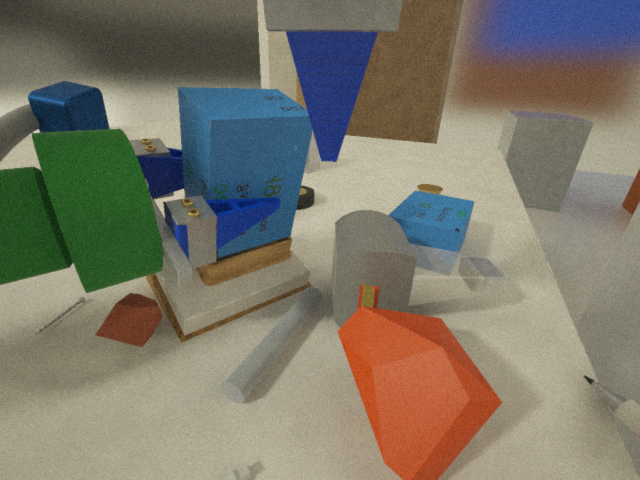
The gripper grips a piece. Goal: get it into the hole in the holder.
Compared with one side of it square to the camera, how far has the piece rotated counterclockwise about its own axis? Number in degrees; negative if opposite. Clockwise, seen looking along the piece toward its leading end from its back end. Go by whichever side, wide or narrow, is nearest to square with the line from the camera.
29

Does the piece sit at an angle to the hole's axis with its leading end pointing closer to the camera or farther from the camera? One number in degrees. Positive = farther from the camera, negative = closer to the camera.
0

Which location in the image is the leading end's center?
[239, 229]

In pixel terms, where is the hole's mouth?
[239, 232]

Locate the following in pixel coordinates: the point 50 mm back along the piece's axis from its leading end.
[245, 160]

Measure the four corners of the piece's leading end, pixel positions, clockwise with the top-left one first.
[186, 221], [262, 204], [290, 236], [210, 260]

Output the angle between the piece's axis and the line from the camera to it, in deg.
50 deg

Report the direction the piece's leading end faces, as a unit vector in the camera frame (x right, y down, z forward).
[-0.22, 0.75, 0.63]

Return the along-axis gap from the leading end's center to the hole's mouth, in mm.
3 mm

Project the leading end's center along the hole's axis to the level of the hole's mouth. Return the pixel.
[239, 232]

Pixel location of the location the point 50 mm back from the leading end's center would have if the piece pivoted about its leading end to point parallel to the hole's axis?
[245, 160]
